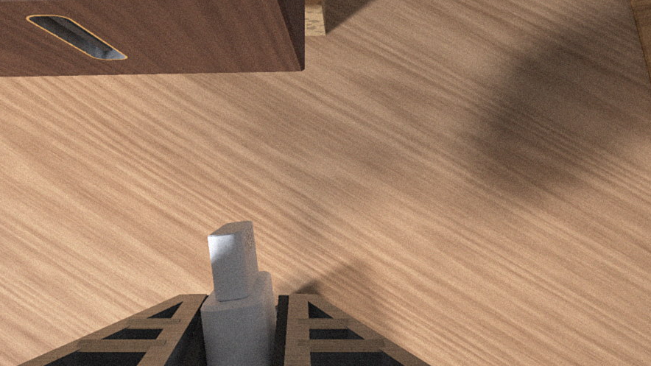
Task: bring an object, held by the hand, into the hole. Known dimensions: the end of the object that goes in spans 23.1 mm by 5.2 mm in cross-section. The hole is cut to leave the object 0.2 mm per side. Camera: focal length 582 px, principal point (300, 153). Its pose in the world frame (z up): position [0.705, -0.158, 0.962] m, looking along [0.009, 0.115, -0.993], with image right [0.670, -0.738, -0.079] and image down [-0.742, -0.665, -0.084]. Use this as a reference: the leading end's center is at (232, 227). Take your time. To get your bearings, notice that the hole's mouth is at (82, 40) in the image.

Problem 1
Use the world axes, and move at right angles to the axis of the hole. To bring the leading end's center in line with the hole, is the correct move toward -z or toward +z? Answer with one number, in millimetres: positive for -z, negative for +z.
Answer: -13
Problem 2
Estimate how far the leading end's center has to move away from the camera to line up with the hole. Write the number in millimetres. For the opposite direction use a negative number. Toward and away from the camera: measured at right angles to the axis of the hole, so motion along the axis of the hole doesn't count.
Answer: -6
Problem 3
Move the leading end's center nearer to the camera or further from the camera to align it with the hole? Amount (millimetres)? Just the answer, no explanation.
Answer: 6 mm nearer
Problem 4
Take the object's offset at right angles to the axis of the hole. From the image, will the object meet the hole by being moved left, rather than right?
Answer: Yes
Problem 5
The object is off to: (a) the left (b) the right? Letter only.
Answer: b
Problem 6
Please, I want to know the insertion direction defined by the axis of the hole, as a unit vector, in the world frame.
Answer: [0.74, 0.67, 0.00]
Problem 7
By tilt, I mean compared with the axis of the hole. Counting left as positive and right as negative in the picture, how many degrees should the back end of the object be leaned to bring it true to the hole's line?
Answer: 8°
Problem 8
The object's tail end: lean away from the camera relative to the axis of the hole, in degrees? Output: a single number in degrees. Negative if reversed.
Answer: 1
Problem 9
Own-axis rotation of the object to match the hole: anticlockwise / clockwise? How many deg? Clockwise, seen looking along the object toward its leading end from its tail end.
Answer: 5° anticlockwise
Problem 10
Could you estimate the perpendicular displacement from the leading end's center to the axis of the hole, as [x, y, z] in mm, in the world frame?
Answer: [-13.9, 15.3, 13.1]
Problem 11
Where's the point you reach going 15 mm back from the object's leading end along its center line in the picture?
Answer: (243, 316)
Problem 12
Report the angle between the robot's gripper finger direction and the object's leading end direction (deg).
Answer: 77
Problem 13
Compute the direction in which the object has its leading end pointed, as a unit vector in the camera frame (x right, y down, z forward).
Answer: [-0.13, -0.99, 0.04]
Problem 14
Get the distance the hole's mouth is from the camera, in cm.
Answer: 9.6 cm
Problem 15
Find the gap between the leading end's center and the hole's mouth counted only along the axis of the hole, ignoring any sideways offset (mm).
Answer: 29
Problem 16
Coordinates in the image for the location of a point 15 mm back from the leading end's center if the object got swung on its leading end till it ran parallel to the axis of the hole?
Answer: (231, 318)
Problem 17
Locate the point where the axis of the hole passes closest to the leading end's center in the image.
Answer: (76, 230)
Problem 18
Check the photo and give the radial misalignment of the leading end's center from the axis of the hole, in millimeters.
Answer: 25
